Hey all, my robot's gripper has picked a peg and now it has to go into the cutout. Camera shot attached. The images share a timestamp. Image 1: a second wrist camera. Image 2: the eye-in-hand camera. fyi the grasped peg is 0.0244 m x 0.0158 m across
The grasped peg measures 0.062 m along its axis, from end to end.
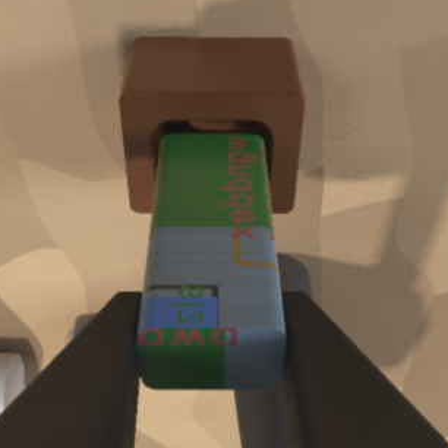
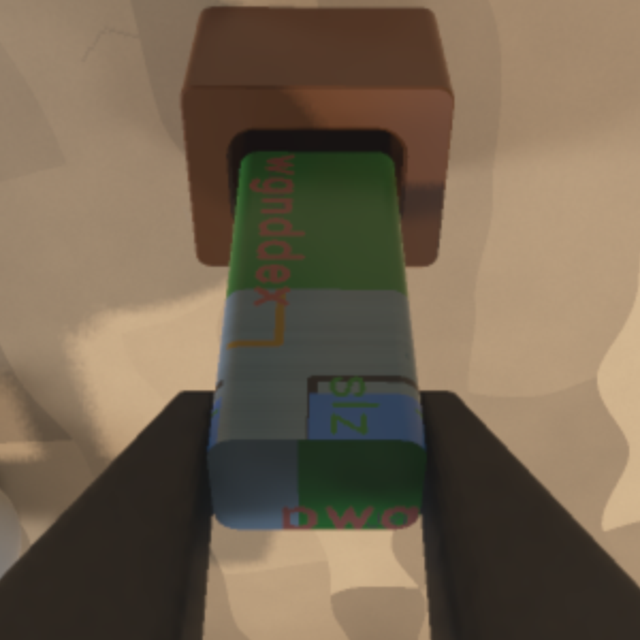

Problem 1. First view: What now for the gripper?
It's lined up and straight, so slide it straight in.
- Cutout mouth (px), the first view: (212, 158)
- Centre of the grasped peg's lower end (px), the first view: (212, 163)
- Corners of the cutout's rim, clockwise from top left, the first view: (152, 121), (272, 122), (267, 191), (156, 191)
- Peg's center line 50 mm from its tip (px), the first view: (211, 310)
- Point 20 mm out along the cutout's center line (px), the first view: (212, 206)
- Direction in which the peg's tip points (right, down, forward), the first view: [-0.01, -0.68, 0.74]
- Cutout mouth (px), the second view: (317, 184)
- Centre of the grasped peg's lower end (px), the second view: (317, 195)
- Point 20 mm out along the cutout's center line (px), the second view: (317, 254)
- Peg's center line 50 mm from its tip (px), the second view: (317, 413)
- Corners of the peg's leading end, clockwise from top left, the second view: (239, 151), (395, 152), (389, 236), (244, 236)
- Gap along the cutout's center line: 3.0 mm
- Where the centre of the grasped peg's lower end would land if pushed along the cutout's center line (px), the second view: (317, 185)
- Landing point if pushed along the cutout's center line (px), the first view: (212, 157)
